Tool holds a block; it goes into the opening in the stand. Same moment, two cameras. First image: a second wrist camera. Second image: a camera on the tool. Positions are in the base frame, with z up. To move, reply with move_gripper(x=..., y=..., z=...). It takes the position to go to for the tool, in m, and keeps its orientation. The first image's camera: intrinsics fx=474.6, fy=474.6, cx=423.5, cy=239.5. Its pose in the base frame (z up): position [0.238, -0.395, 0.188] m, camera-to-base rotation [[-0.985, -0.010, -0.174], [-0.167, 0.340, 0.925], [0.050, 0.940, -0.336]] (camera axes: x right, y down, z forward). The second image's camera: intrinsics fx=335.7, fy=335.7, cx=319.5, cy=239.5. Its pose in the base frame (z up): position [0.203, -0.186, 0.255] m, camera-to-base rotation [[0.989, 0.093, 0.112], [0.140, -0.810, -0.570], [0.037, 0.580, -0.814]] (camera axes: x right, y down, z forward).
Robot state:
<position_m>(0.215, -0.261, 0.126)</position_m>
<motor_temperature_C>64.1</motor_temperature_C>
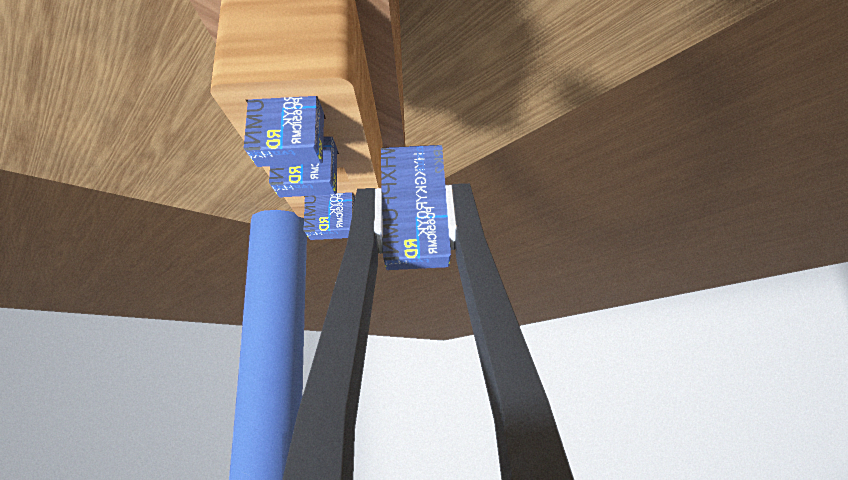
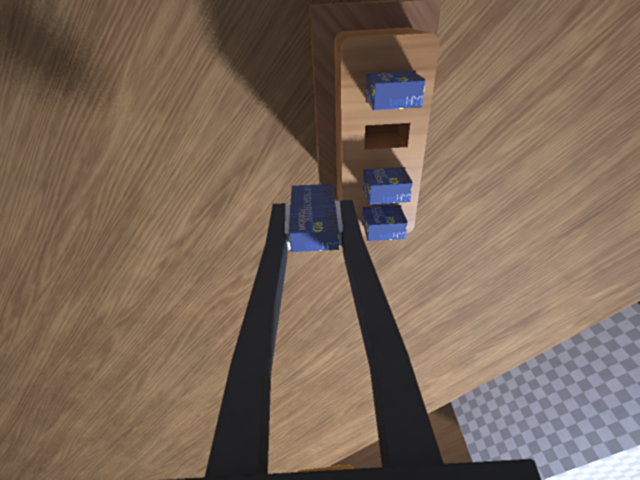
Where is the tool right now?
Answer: (0.215, -0.261, 0.126)
